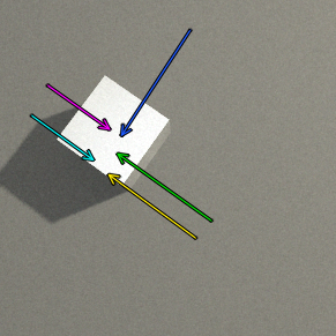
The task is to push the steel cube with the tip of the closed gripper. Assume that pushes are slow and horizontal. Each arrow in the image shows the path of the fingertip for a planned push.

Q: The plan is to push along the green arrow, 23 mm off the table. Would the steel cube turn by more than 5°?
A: Yes.

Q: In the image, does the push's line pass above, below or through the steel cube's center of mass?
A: Below it

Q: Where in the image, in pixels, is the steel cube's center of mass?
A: (117, 135)

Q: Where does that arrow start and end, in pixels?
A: From (211, 220) to (117, 154)
